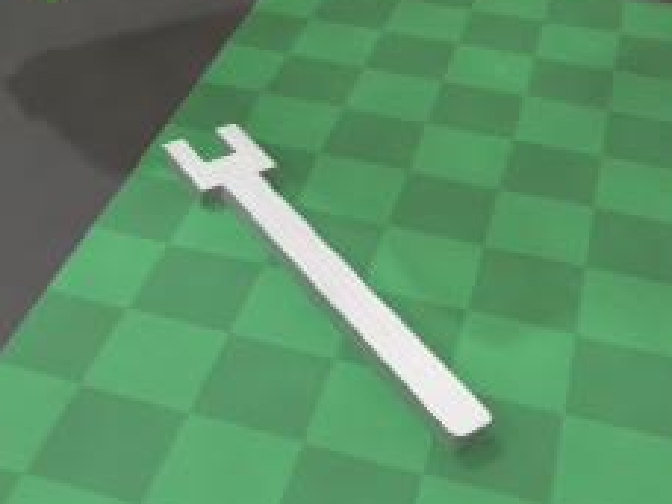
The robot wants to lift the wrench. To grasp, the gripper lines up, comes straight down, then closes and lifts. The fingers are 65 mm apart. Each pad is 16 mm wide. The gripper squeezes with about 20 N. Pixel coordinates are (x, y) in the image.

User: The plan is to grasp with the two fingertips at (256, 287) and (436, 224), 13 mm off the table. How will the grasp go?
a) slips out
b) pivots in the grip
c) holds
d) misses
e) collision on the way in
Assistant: d
